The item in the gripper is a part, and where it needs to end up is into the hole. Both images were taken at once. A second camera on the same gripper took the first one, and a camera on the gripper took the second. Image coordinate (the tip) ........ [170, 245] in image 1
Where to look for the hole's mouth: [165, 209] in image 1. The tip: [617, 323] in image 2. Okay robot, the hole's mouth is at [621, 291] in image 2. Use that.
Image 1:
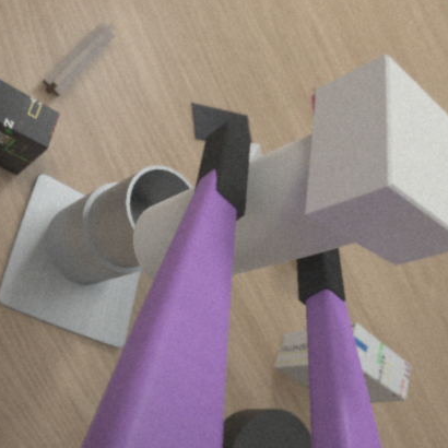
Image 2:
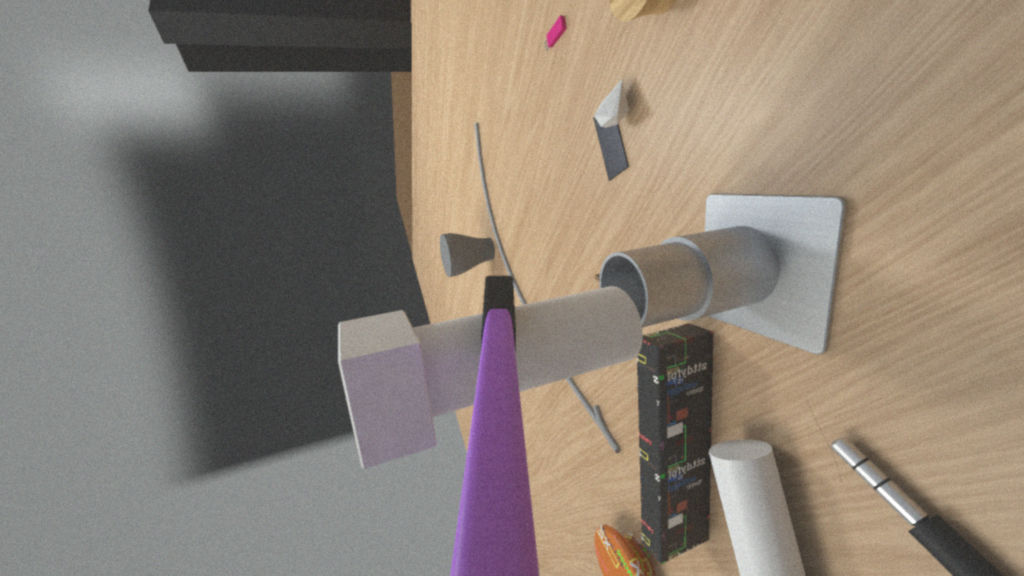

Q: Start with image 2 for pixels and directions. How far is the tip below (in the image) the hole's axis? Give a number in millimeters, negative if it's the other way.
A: 10.6
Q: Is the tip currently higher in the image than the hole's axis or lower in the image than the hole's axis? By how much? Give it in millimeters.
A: 10.6 mm lower
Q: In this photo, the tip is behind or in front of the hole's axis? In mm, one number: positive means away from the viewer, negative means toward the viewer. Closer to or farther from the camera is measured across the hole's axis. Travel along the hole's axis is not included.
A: -14.7
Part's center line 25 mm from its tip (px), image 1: [226, 226]
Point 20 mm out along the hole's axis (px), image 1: [203, 193]
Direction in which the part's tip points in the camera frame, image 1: [-0.73, 0.35, 0.59]
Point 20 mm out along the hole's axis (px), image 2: [575, 301]
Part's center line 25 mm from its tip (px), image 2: [550, 340]
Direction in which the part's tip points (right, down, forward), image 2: [0.92, -0.18, 0.34]
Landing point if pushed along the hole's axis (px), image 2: [653, 314]
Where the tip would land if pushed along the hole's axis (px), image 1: [144, 254]
